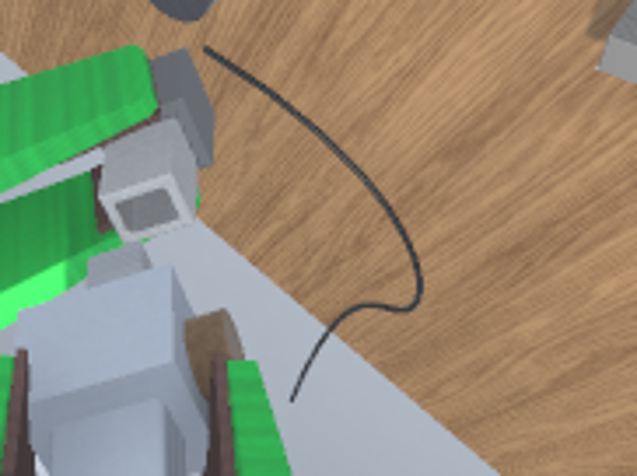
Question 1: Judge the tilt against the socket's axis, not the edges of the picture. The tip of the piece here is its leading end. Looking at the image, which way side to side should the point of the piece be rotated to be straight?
Right
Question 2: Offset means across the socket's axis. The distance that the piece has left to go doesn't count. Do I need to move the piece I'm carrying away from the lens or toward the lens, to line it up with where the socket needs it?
I need to move it away from the lens.
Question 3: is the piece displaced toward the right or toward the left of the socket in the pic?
toward the left
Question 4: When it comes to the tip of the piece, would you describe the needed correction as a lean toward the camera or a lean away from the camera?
Toward
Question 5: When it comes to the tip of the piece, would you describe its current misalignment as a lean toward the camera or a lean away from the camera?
Away
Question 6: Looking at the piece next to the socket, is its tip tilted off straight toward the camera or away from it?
Its tip is tilted off away from the camera.
